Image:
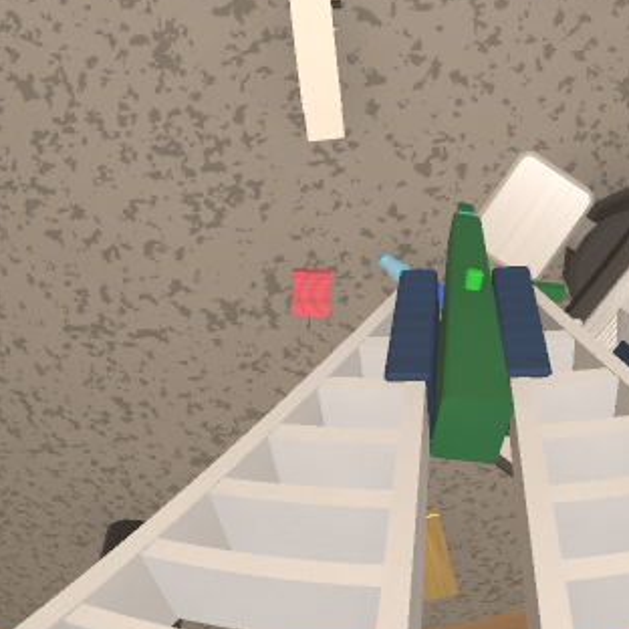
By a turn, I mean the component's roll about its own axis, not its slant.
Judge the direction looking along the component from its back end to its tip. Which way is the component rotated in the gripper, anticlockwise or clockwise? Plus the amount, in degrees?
Clockwise, 12°
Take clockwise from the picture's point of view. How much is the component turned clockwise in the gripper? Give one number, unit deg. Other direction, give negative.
+12
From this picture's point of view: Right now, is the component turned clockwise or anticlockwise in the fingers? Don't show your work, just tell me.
Clockwise
